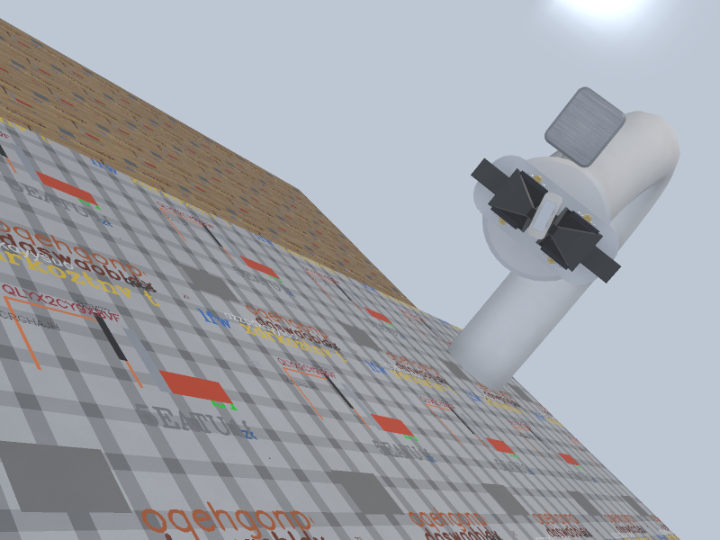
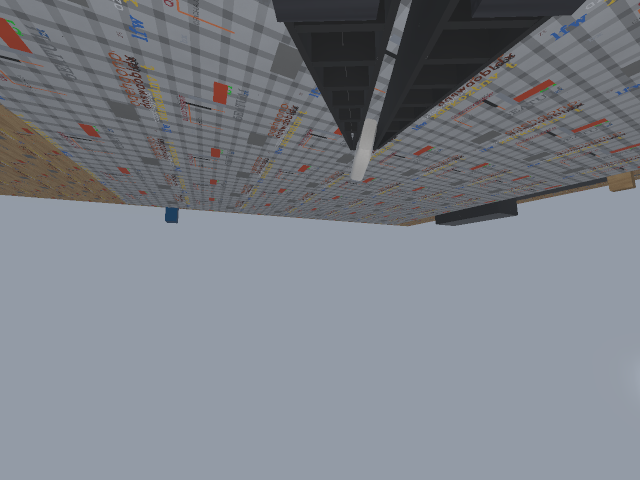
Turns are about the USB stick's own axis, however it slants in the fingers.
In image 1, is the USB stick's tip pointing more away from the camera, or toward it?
toward
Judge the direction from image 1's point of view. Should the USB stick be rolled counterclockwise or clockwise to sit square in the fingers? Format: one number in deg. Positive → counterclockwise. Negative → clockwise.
-14
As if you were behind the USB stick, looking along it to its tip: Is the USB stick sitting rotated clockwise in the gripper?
yes
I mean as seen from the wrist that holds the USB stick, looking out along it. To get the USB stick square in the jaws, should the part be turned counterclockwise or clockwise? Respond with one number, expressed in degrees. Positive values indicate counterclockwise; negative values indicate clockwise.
+14
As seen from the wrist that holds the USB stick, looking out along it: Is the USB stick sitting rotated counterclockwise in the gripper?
no
